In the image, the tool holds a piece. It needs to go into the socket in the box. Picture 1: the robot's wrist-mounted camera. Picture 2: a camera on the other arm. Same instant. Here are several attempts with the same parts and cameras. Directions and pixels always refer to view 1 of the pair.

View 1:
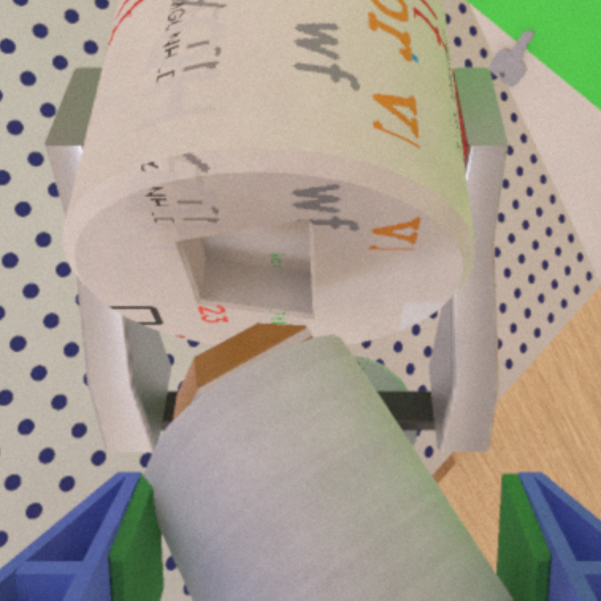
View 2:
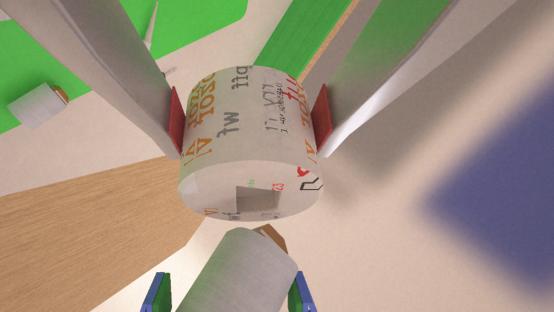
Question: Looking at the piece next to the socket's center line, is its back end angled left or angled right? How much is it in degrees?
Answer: 32 deg right
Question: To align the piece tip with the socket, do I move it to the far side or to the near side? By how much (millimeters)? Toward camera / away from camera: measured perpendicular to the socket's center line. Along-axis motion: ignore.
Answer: 1 mm to the near side
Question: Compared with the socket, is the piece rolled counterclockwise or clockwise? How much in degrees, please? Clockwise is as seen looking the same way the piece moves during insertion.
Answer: 23 deg clockwise
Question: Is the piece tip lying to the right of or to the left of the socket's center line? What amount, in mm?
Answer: 4 mm left
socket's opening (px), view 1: (251, 275)

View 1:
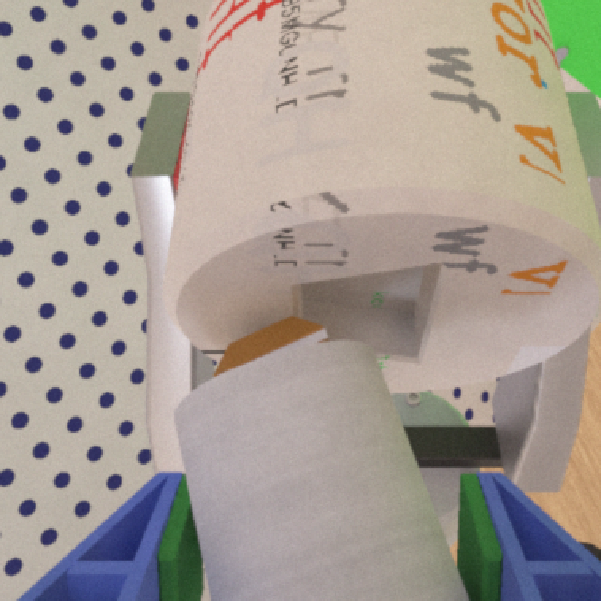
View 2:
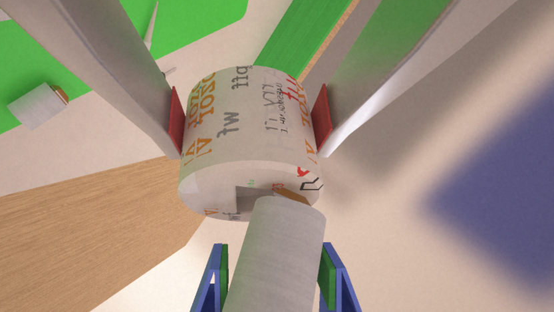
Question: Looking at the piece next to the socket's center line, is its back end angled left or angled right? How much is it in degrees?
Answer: 18 deg right
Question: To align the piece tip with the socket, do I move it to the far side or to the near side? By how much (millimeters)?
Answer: 6 mm to the near side
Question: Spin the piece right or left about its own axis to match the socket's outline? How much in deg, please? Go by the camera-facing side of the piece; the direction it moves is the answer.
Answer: 0 deg
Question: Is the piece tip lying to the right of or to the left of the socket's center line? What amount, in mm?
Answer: 14 mm left
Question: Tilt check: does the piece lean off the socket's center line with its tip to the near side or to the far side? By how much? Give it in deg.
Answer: 0 deg
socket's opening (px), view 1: (363, 319)

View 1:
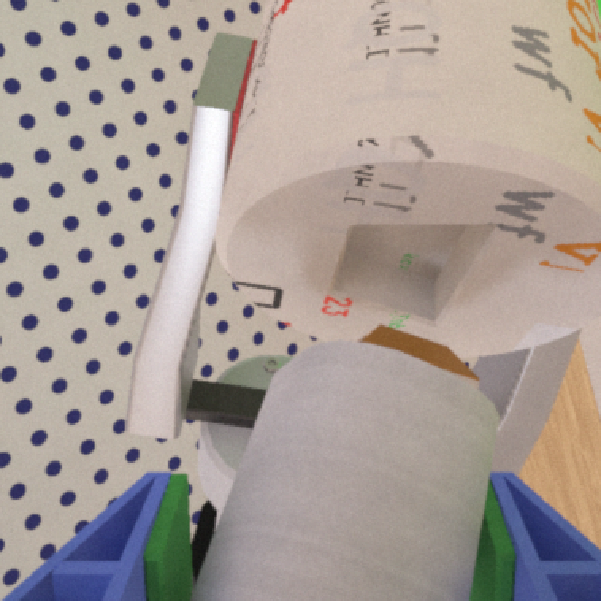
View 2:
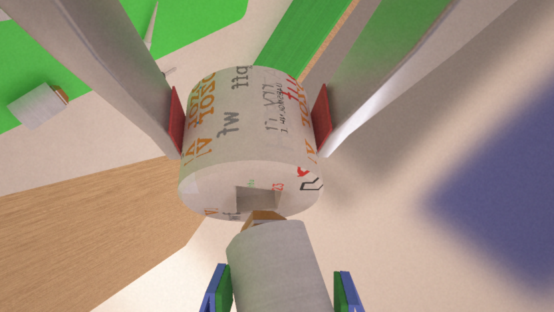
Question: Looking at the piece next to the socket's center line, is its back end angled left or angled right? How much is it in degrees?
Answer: 12 deg left
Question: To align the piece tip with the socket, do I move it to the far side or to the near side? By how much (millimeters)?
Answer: 6 mm to the near side
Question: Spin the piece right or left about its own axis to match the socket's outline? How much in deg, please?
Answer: 15 deg left
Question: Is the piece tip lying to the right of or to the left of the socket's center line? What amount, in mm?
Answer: 1 mm left
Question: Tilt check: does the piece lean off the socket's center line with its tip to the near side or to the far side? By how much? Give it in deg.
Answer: 2 deg to the far side
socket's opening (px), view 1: (402, 272)

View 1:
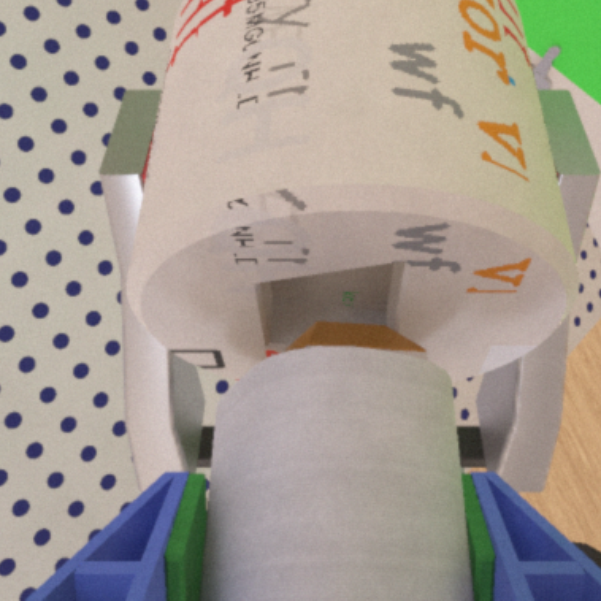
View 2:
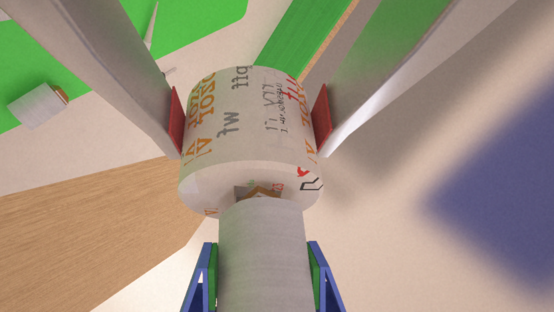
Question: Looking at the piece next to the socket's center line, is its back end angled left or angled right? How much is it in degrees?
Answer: 0 deg
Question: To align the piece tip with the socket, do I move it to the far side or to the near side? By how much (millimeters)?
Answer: 7 mm to the near side
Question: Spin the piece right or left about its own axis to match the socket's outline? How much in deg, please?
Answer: 26 deg left
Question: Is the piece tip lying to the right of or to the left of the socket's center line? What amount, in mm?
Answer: 0 mm
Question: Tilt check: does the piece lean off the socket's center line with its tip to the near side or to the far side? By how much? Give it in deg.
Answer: 0 deg
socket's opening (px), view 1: (330, 318)

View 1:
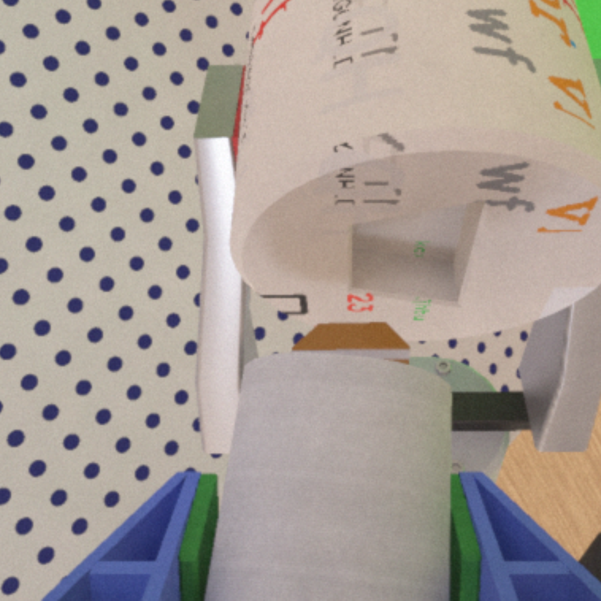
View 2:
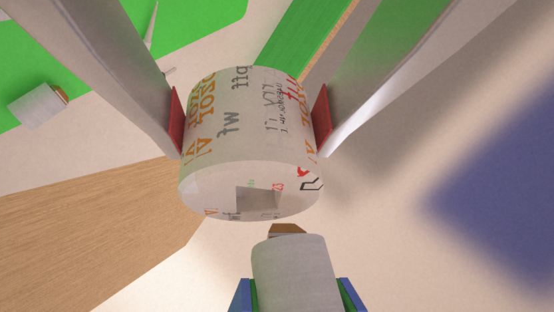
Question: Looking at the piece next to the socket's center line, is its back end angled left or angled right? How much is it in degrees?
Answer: 6 deg left
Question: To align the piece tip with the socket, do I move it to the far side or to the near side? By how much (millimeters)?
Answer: 0 mm
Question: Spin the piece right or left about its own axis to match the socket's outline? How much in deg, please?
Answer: 1 deg left
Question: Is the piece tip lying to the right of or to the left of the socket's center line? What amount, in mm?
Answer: 9 mm left
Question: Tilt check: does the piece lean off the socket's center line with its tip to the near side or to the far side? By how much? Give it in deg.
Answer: 3 deg to the near side
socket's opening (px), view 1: (411, 260)

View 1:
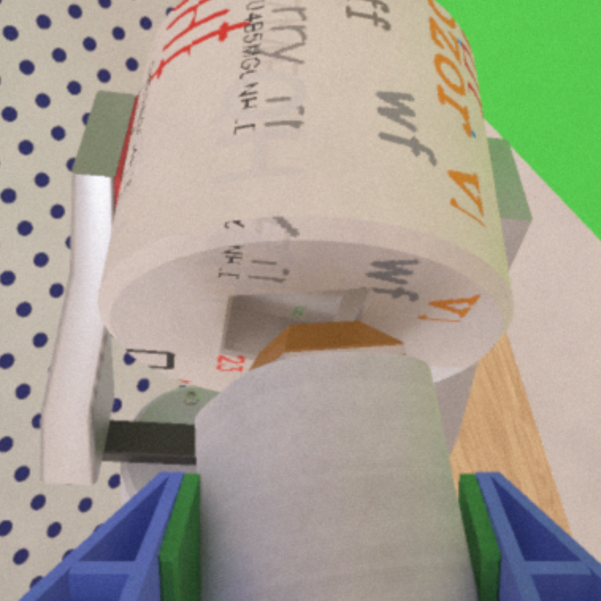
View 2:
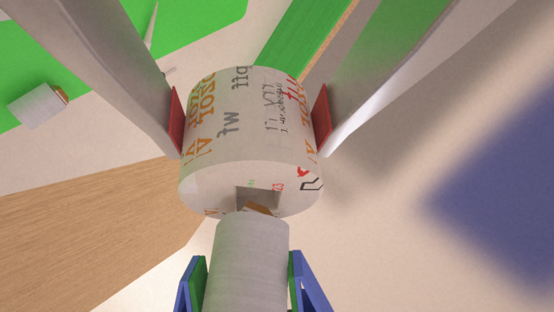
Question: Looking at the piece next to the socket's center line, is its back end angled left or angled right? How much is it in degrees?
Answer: 8 deg right
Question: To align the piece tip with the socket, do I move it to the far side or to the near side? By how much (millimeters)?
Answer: 3 mm to the far side
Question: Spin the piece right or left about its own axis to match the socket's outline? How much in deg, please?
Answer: 17 deg left
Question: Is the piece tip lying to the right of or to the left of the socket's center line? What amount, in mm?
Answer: 2 mm right
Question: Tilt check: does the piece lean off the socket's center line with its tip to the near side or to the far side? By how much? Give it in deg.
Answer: 3 deg to the near side
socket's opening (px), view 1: (288, 332)
